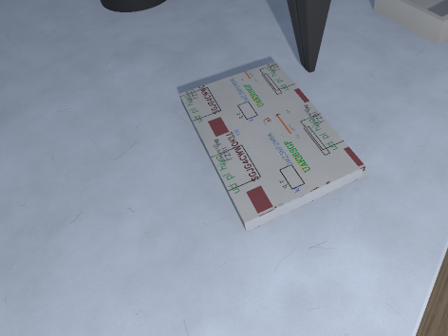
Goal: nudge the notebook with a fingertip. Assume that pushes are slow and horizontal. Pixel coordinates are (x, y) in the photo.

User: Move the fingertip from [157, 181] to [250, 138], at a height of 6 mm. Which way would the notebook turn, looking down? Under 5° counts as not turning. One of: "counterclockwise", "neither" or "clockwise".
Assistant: neither
